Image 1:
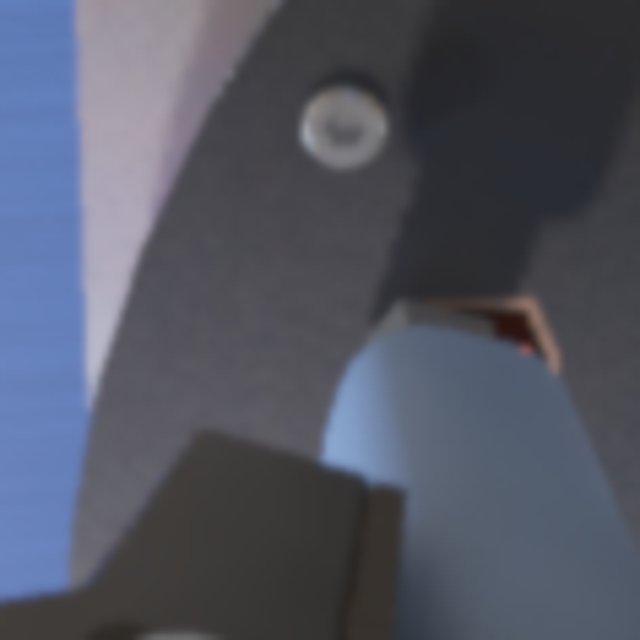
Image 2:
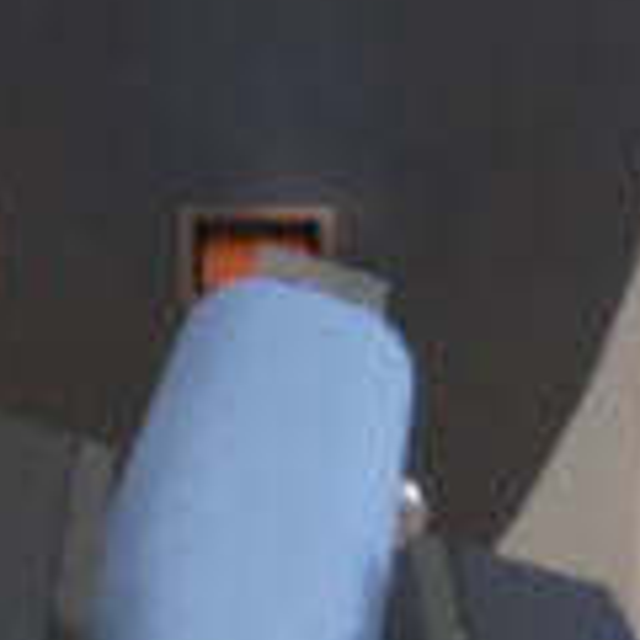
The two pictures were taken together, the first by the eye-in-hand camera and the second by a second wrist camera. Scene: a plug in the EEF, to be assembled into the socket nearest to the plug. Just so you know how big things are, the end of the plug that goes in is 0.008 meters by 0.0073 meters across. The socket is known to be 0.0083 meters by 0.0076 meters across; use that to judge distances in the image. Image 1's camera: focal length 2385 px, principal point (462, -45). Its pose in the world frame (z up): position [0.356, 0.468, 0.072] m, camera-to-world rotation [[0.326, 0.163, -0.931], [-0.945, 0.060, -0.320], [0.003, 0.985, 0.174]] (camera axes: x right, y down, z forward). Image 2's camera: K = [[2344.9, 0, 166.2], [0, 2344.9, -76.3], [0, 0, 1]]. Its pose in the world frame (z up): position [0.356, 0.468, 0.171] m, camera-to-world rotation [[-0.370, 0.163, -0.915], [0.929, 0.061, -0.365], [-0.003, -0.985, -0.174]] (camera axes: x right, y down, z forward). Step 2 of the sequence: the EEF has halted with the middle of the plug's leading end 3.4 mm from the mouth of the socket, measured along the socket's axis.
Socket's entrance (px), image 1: (480, 367)
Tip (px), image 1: (428, 363)
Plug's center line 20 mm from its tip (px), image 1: (462, 489)
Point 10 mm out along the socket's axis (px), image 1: (477, 425)
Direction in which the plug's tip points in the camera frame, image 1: [-0.10, -0.16, 0.98]
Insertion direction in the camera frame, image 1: [0.02, -0.17, 0.98]
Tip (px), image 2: (308, 314)
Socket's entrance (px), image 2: (257, 275)
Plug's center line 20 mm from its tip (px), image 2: (274, 443)
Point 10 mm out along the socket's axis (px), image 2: (259, 329)
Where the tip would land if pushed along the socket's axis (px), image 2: (306, 296)
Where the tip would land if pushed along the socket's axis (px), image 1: (430, 345)

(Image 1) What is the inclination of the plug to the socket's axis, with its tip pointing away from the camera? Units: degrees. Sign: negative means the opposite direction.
1

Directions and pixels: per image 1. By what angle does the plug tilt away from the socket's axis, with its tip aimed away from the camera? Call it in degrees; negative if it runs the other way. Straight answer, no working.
1

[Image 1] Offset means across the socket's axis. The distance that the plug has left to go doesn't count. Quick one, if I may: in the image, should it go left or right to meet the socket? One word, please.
right

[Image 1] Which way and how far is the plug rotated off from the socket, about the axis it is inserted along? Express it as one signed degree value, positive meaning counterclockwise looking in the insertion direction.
-16°

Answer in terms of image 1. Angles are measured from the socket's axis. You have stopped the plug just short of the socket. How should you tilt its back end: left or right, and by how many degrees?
Left, 7°

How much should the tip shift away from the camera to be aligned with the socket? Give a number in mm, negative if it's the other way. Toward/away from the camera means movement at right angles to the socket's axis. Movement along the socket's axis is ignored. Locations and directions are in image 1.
1

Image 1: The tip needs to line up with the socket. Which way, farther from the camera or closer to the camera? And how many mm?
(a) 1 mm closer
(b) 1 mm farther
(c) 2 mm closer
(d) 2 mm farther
b

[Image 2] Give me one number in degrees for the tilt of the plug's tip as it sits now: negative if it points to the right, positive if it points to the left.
-7°

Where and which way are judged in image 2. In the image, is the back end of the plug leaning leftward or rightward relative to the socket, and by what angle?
Leftward, 7°

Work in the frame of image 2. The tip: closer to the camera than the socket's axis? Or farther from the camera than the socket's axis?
Farther
